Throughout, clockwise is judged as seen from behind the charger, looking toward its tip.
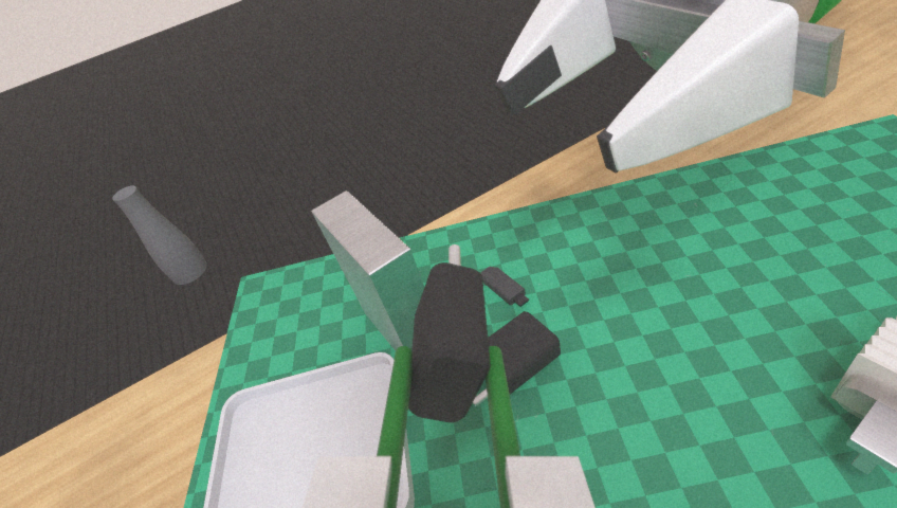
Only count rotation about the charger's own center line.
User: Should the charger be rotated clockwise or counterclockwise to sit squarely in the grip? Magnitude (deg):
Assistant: counterclockwise, 17°

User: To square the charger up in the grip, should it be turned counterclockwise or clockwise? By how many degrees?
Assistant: counterclockwise, 17°
